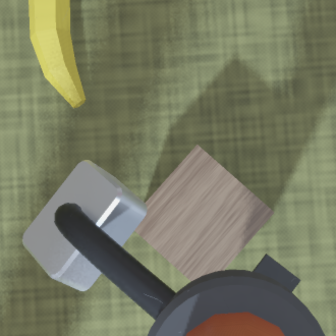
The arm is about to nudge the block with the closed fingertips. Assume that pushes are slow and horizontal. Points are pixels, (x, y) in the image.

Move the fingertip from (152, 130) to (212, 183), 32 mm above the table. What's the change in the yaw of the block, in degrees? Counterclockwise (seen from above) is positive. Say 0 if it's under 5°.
-16
